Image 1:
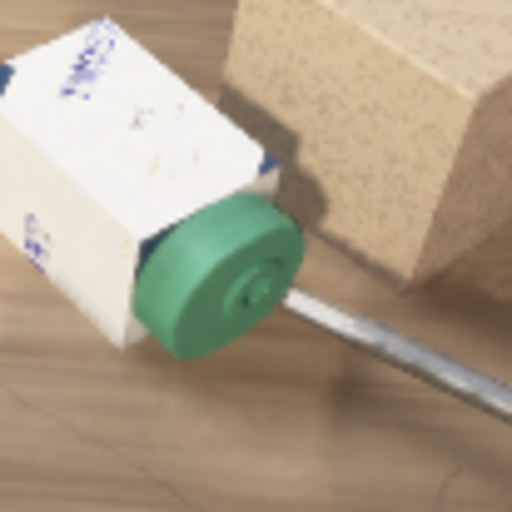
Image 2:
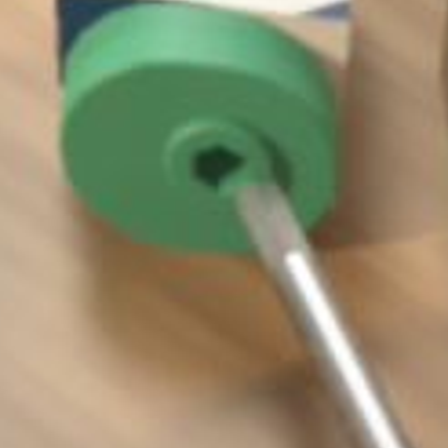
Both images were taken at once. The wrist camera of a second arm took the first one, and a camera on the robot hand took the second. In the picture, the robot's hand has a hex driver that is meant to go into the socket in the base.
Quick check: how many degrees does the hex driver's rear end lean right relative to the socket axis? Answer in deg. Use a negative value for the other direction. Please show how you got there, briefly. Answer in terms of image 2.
Tip at (256, 196)
20 mm back along its center line: (335, 353)
If it were straight, that would be at (254, 353)
The difference has a component of 81.6 px right
At about 11.81 px/mm, that's 81.6 / 11.81 = 6.9 mm
Its rear end leans asin(6.9 / 20) = 20° that way, so its tip points left
Answer: 20

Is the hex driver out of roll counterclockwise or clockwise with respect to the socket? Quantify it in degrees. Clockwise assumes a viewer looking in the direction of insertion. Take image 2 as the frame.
14 deg counterclockwise

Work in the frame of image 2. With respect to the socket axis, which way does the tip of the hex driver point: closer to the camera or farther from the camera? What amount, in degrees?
1 deg closer

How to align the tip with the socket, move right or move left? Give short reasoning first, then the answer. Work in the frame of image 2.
Tip at (256, 196), socket at (220, 169)
Gap along the axis ≈ 3.0 mm
Pushed straight in, it lands at (256, 174)
Its miss has a component of 36.7 px right
Scale that way ≈ 11.3 px/mm
Offset = 36.7 / 11.3 = 3.2 mm
Answer: Left
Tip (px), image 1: (288, 296)
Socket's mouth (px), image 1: (255, 292)
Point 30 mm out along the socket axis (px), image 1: (413, 435)
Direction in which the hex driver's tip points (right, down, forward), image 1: [-0.84, -0.46, 0.29]
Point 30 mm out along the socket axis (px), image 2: (213, 408)
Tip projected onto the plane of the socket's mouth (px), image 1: (273, 282)
